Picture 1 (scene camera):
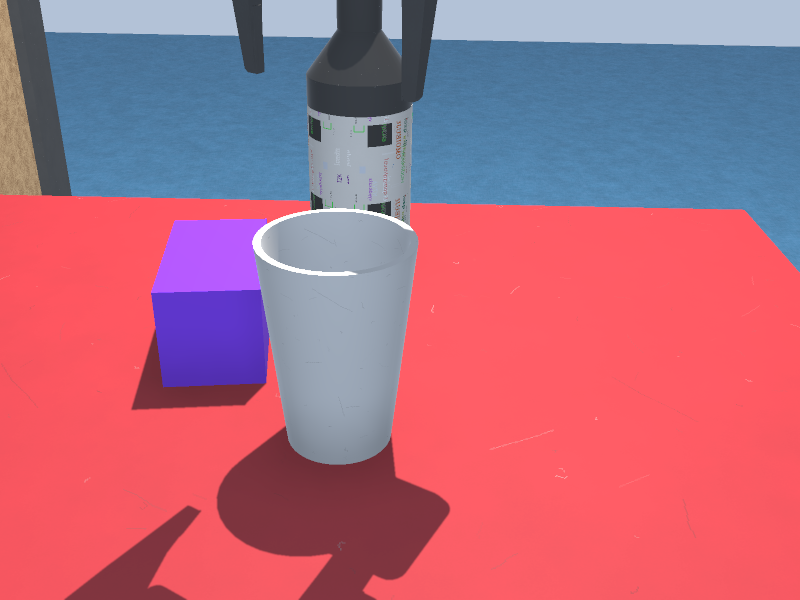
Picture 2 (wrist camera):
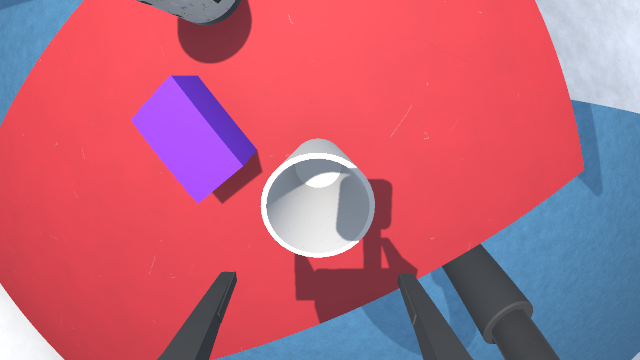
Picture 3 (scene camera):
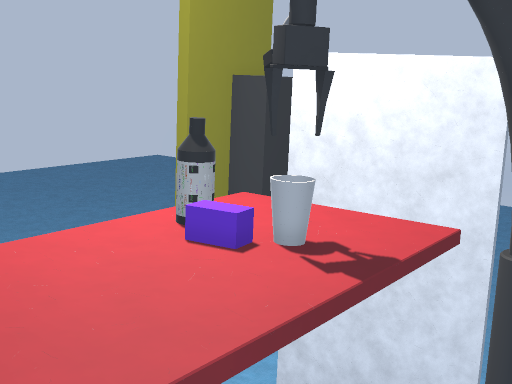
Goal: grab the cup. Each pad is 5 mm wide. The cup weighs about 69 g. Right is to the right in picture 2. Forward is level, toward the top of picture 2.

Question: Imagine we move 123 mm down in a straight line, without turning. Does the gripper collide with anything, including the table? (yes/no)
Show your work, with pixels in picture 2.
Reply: Path of the gripper's tip: (317, 279) to (318, 184)
Height above the table: 174 mm to 51 mm
After 70 mm, a finger hits the cup at (373, 210).
Answer: yes
